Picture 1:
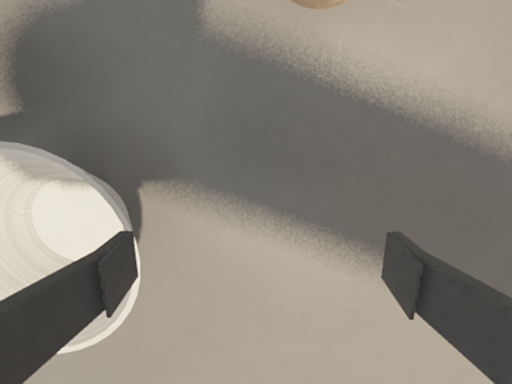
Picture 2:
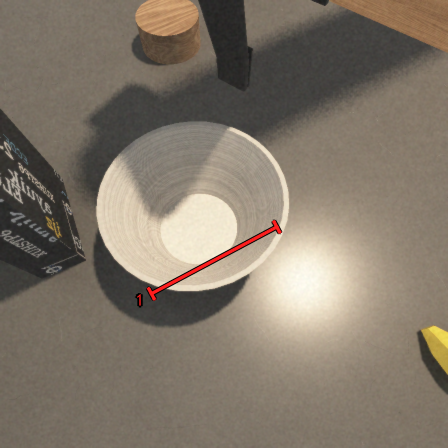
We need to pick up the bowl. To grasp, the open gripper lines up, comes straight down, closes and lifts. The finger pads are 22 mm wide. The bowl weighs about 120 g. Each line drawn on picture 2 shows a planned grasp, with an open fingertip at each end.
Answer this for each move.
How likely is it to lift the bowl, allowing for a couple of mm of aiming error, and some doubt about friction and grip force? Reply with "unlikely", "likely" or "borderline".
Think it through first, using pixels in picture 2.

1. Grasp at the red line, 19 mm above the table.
Open fingertips: [151, 293] and [276, 226]
Way in: a finger hits the bowl at [287, 205].
Answer: unlikely
